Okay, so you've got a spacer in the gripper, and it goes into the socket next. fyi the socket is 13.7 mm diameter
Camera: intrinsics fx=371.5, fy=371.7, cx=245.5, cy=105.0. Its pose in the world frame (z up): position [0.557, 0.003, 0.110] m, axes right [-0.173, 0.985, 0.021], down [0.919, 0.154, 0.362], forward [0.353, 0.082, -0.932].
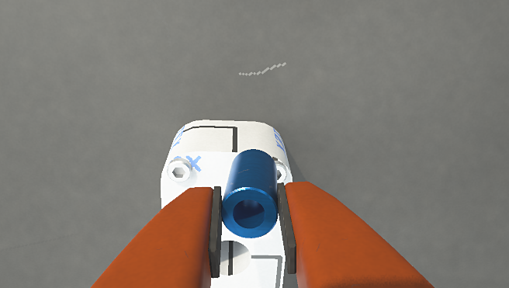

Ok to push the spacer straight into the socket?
Not yet. Swing the spacer's rear end 5° right and 6° to the far side, pivoting on its tip. Shift the spacer 7.4 mm left and 32.9 mm to the far side. Then guide it straight in.
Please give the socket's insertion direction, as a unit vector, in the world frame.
[0.00, 0.00, -1.00]
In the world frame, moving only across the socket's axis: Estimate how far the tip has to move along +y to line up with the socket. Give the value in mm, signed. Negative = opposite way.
-1.5
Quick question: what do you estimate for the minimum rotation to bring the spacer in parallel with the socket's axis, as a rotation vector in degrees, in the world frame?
[-6, 5, 0]
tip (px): (253, 170)
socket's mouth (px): (228, 258)
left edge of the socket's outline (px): (206, 258)
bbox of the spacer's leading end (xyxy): [230, 149, 276, 191]
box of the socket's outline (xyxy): [206, 240, 250, 275]
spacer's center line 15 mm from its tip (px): (250, 199)
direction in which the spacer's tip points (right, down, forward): [0.07, -0.26, 0.96]
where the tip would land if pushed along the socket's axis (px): (253, 163)
